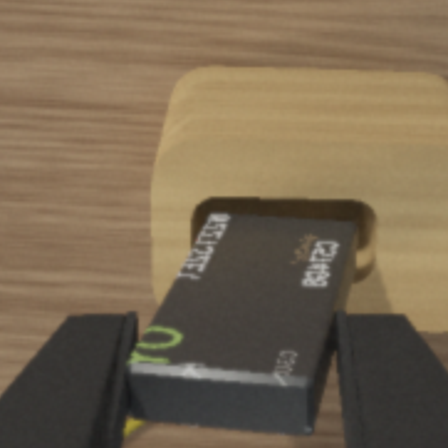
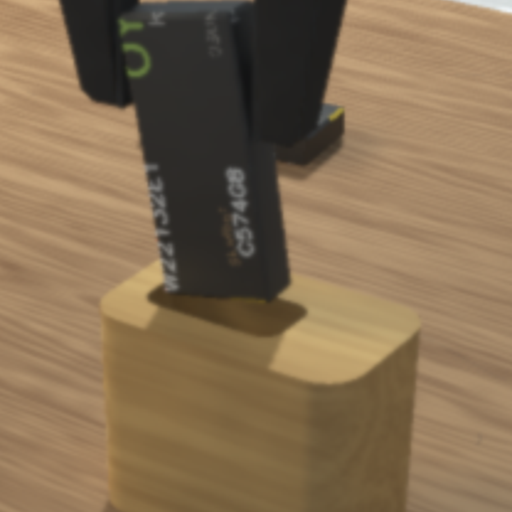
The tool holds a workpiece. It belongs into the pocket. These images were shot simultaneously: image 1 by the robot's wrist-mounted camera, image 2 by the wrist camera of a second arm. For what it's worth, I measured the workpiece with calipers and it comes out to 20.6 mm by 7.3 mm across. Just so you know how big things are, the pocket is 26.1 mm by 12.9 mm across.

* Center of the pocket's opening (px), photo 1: (284, 241)
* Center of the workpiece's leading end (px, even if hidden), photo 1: (283, 240)
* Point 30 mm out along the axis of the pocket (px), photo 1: (288, 343)
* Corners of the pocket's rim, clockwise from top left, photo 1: (191, 195), (379, 200), (373, 284), (190, 280)
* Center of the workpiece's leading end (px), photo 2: (228, 291)
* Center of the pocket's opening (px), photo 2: (225, 304)
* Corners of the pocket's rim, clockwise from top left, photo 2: (137, 299), (183, 268), (316, 308), (271, 341)
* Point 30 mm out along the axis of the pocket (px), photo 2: (226, 121)
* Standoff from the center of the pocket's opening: 1.8 mm
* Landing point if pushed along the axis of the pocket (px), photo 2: (228, 301)
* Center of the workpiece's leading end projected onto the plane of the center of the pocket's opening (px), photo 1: (283, 235)
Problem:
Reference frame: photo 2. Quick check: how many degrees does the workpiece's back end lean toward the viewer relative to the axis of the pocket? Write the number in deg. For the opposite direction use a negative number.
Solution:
-6
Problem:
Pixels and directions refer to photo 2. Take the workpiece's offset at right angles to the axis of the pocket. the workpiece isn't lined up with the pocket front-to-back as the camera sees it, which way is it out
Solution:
back, away from the camera
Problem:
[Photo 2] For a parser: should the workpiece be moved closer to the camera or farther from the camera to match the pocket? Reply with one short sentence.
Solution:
It should be moved closer to the camera.
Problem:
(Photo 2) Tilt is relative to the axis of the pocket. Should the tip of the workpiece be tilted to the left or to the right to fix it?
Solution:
The tip should be tilted to the left.
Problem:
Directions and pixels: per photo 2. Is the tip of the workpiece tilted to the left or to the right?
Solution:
The tip is tilted to the right.
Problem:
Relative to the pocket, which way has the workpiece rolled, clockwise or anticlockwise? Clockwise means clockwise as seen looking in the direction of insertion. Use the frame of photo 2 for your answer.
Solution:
Anticlockwise
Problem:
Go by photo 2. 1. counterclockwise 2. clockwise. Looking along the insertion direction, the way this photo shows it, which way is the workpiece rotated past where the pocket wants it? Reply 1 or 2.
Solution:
1
